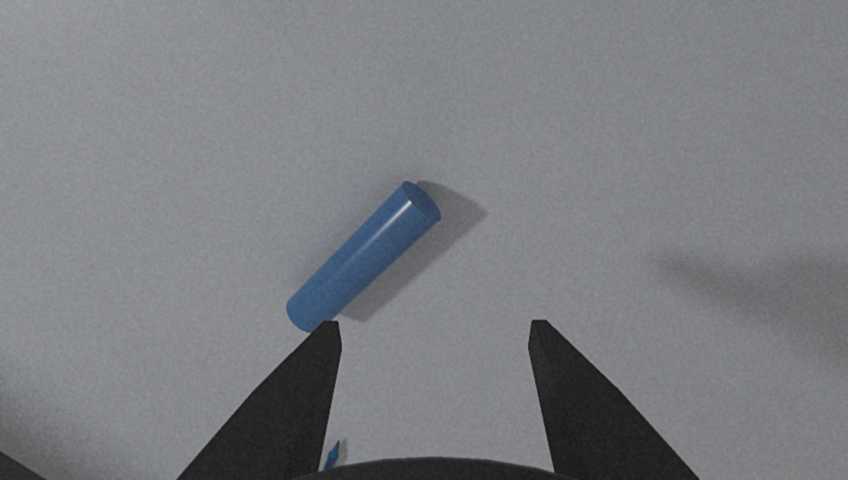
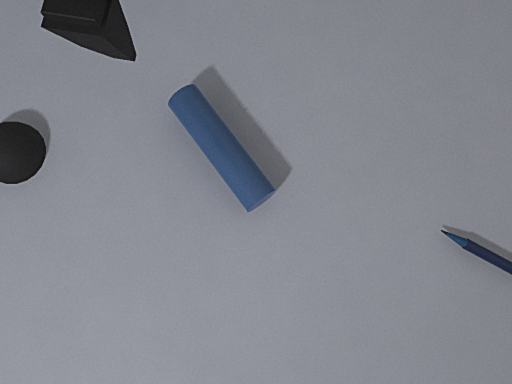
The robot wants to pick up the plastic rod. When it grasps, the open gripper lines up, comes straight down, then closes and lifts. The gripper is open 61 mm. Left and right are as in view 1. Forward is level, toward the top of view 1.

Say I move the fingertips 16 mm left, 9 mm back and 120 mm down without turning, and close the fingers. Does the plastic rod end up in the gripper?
No.

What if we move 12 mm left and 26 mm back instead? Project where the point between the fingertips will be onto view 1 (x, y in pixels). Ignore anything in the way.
[398, 388]

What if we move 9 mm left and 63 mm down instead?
[414, 234]

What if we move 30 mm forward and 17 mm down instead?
[435, 225]

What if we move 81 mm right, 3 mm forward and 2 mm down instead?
[687, 323]
